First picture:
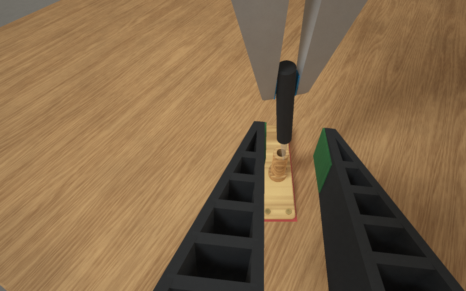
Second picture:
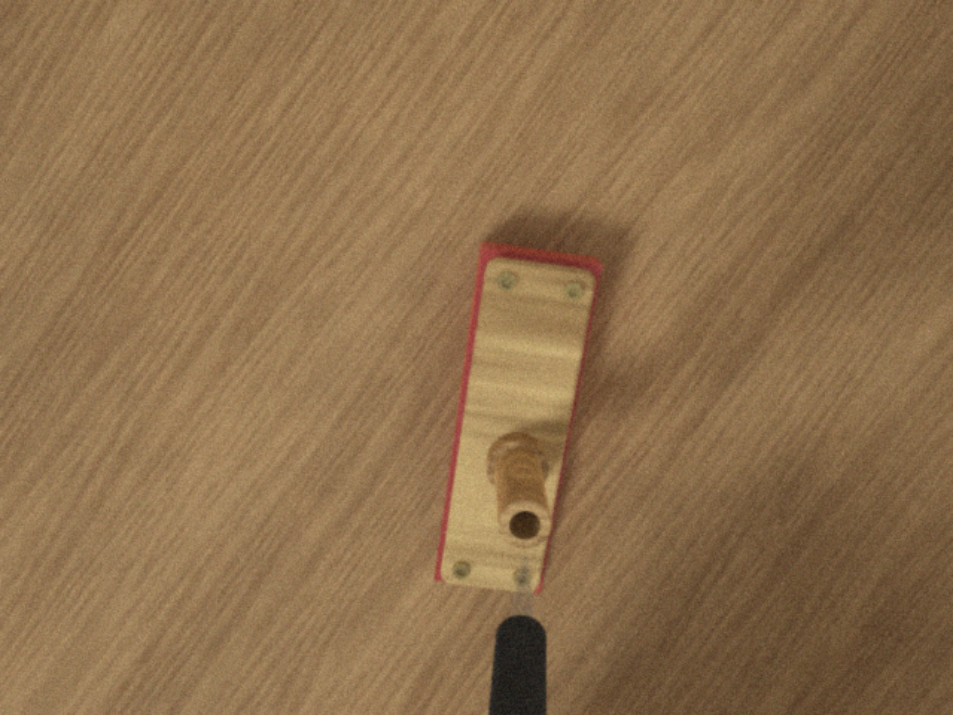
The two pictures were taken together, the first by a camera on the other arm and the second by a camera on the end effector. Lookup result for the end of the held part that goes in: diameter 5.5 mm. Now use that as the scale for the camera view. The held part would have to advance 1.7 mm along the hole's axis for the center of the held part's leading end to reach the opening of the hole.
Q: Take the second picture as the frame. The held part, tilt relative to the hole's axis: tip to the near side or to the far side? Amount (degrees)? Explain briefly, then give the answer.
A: If it were straight, the held part would be seen about 30° from end-on
It's seen about 30° from end-on
Its rear end leans 30 - 30 = 0°
So: 0°
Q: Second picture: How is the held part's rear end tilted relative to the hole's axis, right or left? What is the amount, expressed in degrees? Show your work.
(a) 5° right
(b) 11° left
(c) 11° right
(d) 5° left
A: Tip at [525, 557]
50 mm back along its center line: [517, 702]
If it were straight, that would be at [542, 703]
The difference has a component of 24.7 px left
At about 5.73 px/mm, that's 24.7 / 5.73 = 4.3 mm
Its rear end leans asin(4.3 / 50) = 5° that way, so its tip points right
So: d
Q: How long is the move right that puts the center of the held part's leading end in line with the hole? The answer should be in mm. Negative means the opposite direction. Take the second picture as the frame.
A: 0.9
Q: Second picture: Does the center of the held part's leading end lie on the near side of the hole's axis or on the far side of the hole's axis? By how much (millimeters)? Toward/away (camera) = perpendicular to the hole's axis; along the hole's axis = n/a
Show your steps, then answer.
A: The second picture: tip at [525, 557], hole at [525, 525]
The first picture: tip at [283, 159], hole at [281, 152]
Let g be the gap along the axis, d the offset away from the second picture's camera, and s the offset to the right in the second picture
s ≈ -0.9 mm
In the second picture it looks 7.1 mm out along the axis: 0.47 g + 0.88 d = 7.1
In the first picture it looks -4.9 mm out along the axis: 0.51 g - 0.76 d + 0.4 s = -4.9
Solving: g = 1.7 mm, d = 7.1 mm
So: far side, 7.1 mm
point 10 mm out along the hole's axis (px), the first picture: [282, 146]
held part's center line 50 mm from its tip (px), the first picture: [284, 121]
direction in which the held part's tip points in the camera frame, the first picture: [0.14, 0.51, 0.85]
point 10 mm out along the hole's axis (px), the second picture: [527, 547]
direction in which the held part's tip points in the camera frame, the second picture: [0.08, -0.29, 0.95]
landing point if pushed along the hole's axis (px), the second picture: [524, 553]
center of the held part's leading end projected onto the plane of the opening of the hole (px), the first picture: [283, 160]
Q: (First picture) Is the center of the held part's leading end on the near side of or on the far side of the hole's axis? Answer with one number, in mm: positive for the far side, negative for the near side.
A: -6.7
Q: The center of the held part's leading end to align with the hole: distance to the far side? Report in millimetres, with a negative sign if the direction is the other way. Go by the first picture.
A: 6.7
